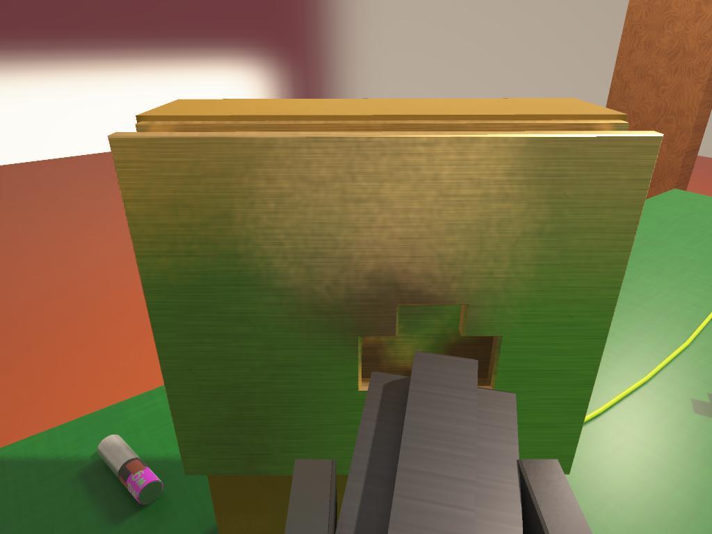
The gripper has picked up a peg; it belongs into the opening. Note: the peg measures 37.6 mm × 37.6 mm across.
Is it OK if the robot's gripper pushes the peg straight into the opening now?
No. Swing the peg's tail end 15 deg to the right and 11 deg toward the viewer, pivoting on its leading end. Shift the peg 1.2 mm to the left. Then slide it straight in.
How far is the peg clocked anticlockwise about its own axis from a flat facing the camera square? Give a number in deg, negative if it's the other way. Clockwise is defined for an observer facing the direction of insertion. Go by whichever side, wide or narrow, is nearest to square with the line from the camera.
-2
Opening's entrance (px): (428,364)
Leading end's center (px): (439,395)
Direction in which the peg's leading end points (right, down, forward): [0.21, -0.64, 0.74]
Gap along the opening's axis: 15.4 mm
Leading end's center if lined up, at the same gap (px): (435,398)
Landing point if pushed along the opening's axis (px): (431,361)
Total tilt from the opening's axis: 19 deg
